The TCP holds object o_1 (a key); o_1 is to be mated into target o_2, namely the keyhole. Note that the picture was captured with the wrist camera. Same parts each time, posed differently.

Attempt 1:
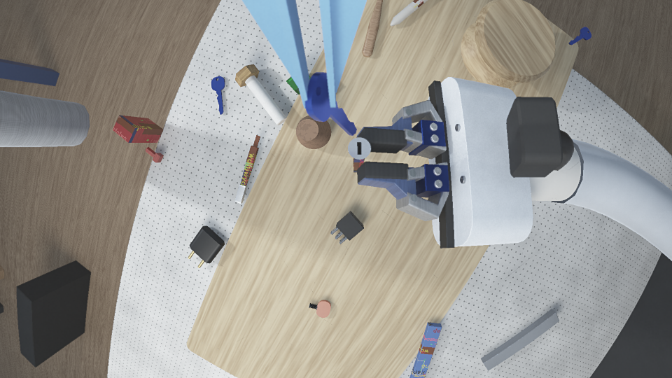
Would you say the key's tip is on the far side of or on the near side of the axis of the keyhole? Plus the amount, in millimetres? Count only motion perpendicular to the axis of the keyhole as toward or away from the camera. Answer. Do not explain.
3 mm to the far side

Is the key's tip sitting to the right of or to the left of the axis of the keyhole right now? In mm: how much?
3 mm left
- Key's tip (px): [354, 130]
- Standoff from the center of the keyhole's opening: 21 mm

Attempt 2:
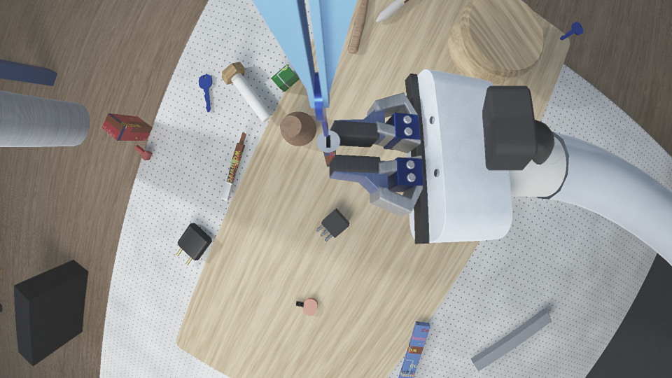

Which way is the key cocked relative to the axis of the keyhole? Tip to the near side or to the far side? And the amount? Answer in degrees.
0 degrees

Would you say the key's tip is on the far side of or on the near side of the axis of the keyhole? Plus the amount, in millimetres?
0 mm

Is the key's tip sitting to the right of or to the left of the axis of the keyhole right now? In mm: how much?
0 mm
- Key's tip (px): [326, 131]
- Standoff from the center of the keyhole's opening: 16 mm

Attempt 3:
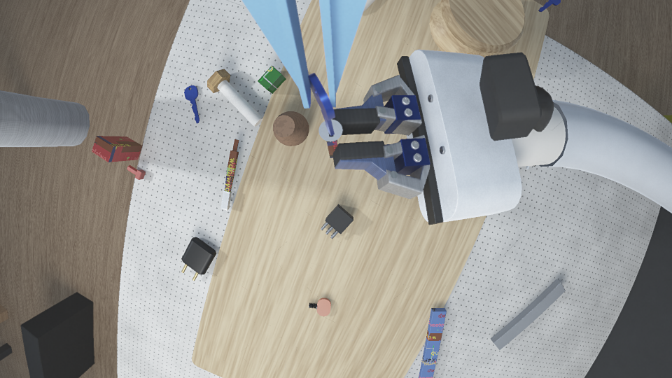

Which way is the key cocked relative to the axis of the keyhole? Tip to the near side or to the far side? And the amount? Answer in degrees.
0 degrees

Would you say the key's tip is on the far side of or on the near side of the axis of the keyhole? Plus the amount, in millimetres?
4 mm to the near side
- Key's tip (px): [330, 131]
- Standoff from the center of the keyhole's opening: 10 mm
